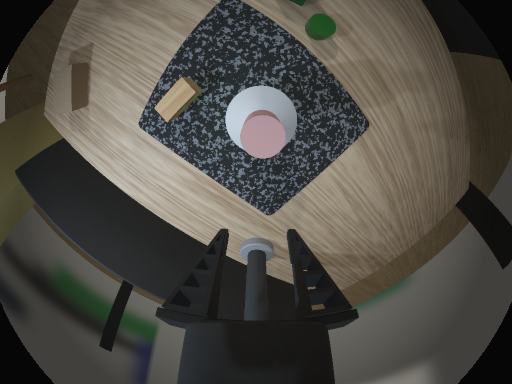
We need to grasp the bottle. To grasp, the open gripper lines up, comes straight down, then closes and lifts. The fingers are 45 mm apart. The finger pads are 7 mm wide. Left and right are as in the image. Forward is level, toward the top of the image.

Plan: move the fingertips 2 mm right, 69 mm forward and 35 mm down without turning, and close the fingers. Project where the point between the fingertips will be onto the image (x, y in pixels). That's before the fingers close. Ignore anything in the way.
(261, 129)

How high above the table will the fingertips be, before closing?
161 mm

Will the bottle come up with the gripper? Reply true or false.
true
